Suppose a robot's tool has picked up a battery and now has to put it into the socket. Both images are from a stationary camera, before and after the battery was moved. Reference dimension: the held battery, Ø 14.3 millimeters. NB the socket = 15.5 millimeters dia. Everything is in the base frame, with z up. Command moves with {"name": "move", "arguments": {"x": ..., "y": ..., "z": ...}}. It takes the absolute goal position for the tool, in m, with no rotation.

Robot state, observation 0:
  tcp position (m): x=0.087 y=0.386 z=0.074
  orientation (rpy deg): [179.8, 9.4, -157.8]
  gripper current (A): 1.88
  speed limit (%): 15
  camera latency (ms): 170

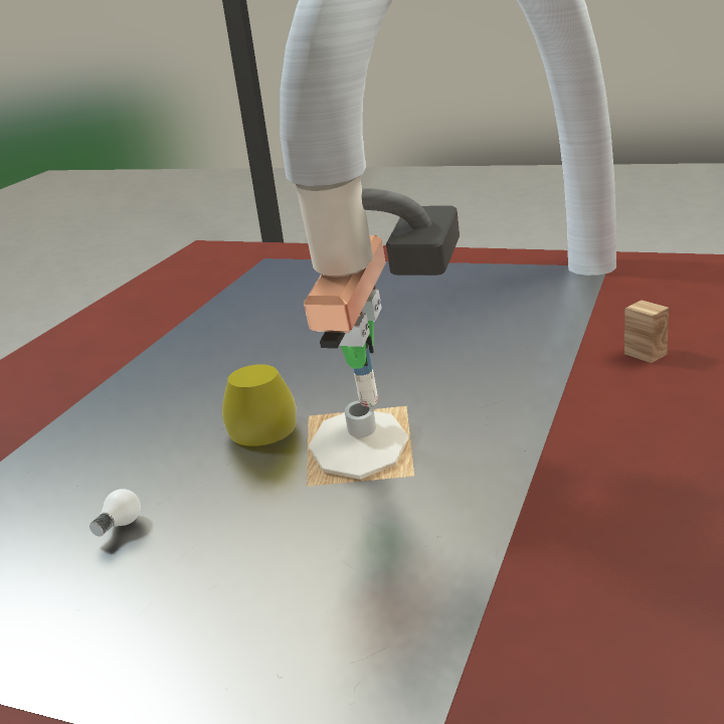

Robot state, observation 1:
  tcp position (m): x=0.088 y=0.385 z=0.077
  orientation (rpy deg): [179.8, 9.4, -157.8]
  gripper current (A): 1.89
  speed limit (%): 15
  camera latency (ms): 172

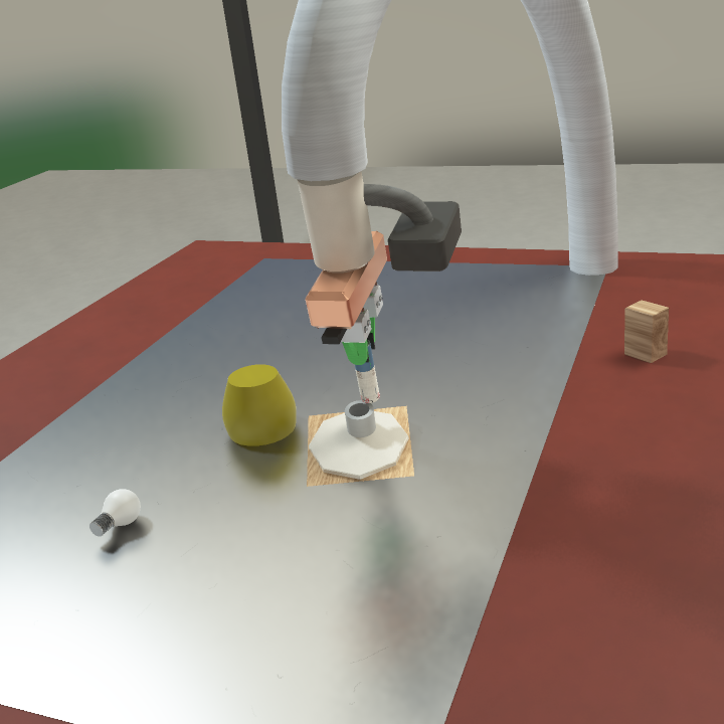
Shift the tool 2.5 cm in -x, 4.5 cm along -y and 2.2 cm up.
{"name": "move", "arguments": {"x": 0.063, "y": 0.340, "z": 0.099}}
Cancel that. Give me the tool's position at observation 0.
x=0.087 y=0.386 z=0.074
